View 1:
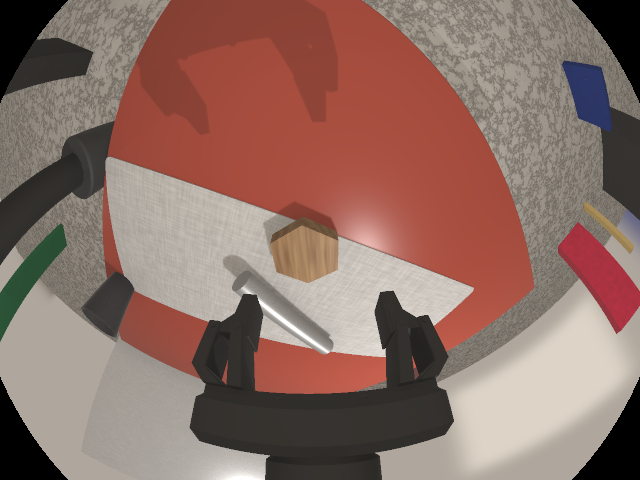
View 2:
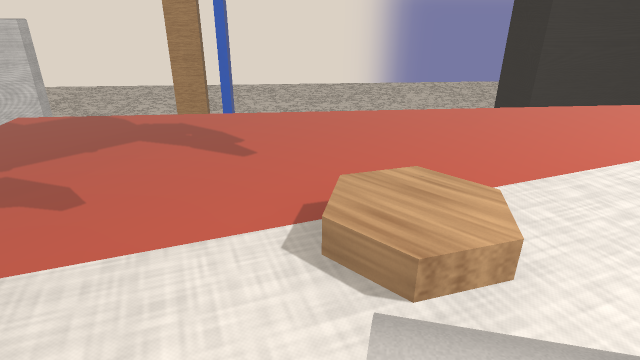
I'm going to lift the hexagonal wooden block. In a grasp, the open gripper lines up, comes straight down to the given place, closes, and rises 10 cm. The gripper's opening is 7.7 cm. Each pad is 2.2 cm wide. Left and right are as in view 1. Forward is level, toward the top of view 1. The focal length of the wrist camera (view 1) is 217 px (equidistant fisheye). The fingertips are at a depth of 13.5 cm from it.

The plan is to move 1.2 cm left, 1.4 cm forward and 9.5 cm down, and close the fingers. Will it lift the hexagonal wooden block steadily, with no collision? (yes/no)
no

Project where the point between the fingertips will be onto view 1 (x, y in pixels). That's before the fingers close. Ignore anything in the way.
[304, 214]
